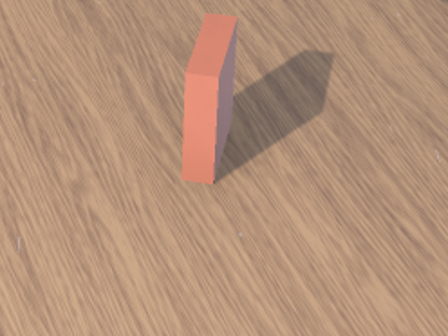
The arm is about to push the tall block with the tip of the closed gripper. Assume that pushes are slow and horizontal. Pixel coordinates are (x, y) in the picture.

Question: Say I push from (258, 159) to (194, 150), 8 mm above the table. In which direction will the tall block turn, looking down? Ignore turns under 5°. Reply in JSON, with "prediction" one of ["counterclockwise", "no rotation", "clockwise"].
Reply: {"prediction": "clockwise"}
